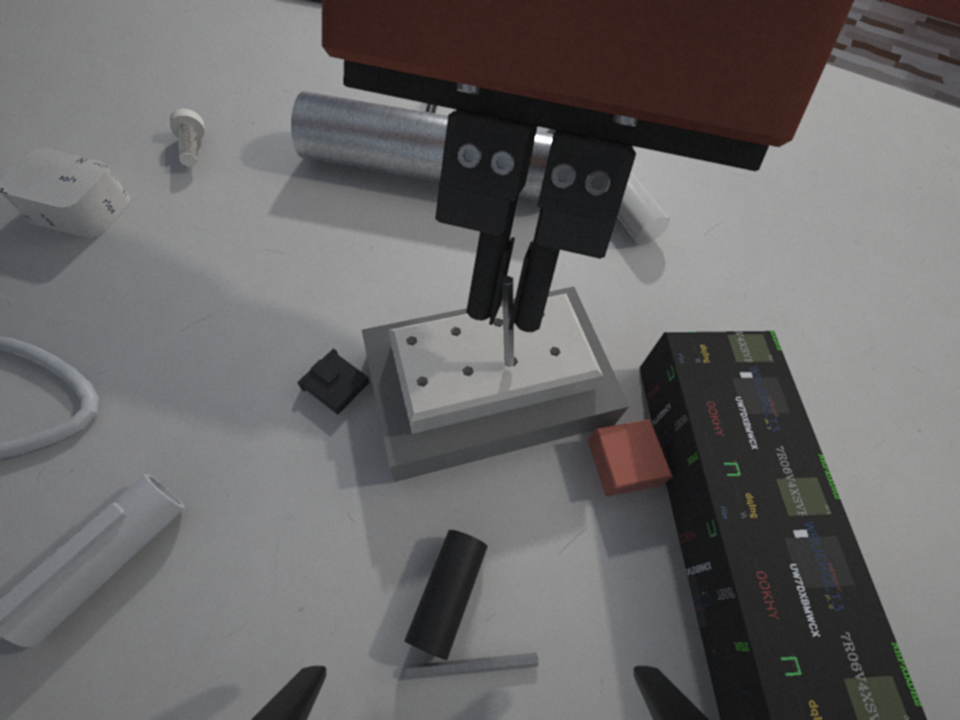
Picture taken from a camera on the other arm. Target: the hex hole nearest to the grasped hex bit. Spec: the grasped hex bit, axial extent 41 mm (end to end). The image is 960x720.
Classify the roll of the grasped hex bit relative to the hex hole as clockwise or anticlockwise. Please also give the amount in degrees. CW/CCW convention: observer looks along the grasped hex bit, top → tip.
18 deg clockwise
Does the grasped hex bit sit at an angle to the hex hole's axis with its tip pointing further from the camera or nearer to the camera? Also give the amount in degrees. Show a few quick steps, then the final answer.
Tip at (509, 363)
30 mm back along its center line: (508, 306)
If it were straight, that would be at (520, 313)
The difference has a component of 4.9 px further from the camera
At about 2.82 px/mm, that's 4.9 / 2.82 = 1.7 mm
Its top leans asin(1.7 / 30) = 3° that way, so its tip points nearer to the camera
=> 3 deg nearer
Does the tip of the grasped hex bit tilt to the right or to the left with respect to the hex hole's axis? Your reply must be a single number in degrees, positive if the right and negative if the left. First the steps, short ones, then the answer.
Tip at (509, 363)
30 mm back along its center line: (508, 306)
If it were straight, that would be at (520, 313)
The difference has a component of 13.5 px to the left
At about 3.44 px/mm, that's 13.5 / 3.44 = 3.9 mm
Its top leans asin(3.9 / 30) = 7° that way, so its tip points to the right
=> +7
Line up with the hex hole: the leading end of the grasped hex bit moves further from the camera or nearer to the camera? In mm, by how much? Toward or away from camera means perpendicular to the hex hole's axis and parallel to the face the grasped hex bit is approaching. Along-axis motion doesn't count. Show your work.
Tip at (509, 363), hex hole at (512, 361)
Gap along the axis ≈ 2.1 mm
Pushed straight in, it lands at (508, 365)
Its miss has a component of 5.5 px nearer to the camera
Scale that way ≈ 2.52 px/mm
Offset = 5.5 / 2.52 = 2.2 mm
=> 2.2 mm further
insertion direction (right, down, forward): [-0.06, 0.49, 0.87]
